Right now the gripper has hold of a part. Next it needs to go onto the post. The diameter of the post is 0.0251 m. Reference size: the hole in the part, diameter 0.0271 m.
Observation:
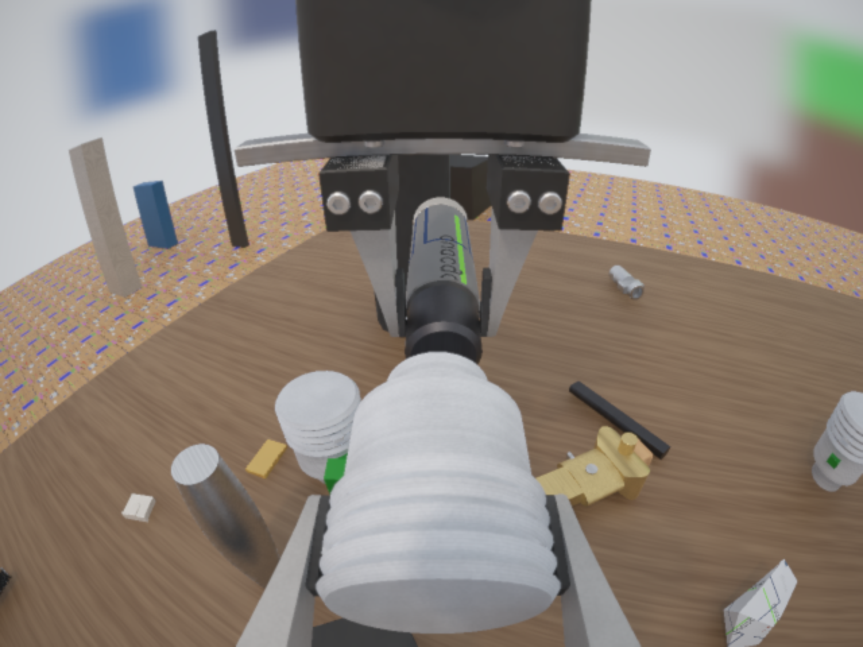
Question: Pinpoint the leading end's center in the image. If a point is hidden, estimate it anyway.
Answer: (437, 390)

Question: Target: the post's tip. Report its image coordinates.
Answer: (443, 357)

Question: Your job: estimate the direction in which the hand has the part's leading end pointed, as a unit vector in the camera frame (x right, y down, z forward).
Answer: [0.00, -0.61, 0.79]

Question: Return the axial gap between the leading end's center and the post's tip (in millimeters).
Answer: 11.7

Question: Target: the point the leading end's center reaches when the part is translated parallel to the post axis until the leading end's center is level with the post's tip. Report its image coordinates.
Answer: (437, 364)

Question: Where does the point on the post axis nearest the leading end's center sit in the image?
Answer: (444, 382)

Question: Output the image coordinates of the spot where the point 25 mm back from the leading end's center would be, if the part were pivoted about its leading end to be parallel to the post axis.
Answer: (437, 457)

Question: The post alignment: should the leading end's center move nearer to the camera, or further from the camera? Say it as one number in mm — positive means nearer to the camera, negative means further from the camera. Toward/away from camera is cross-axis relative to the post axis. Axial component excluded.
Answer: 3.0

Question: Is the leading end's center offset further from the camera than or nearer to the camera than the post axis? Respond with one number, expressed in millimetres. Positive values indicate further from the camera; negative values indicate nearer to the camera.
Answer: 3.0

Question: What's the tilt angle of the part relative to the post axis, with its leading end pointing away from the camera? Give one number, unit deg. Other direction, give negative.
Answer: 0
